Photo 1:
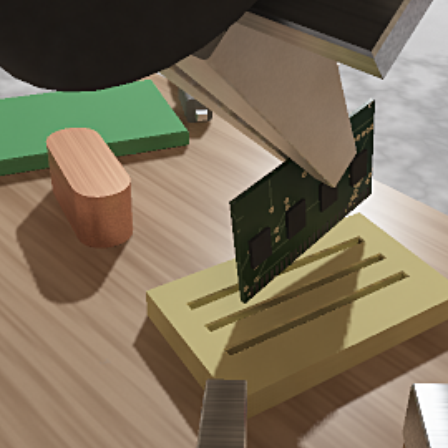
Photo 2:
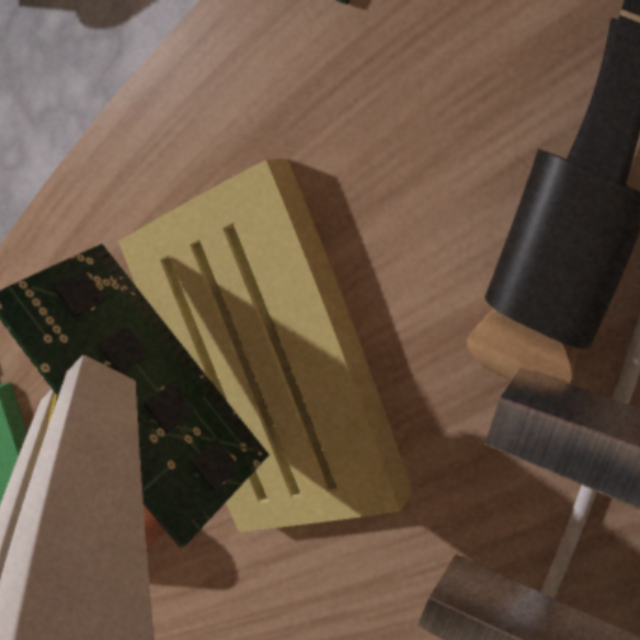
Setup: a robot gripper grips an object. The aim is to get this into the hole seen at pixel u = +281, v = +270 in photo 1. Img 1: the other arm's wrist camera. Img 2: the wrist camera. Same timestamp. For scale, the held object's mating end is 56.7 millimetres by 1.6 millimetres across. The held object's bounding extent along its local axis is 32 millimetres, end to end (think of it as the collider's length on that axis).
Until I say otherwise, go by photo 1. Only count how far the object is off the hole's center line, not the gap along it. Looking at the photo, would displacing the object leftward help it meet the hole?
Yes
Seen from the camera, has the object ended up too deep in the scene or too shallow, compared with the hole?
Too deep
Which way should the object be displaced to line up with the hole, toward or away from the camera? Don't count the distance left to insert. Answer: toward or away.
toward
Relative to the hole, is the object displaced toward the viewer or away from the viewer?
Away from the viewer
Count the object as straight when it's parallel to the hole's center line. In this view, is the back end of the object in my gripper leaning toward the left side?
Yes
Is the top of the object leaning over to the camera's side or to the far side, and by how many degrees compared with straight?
To the camera's side, 3 degrees.
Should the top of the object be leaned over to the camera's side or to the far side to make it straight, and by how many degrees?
To the far side, 3 degrees.
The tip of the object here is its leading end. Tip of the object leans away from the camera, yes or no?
Yes
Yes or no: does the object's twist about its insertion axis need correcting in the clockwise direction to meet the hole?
Yes
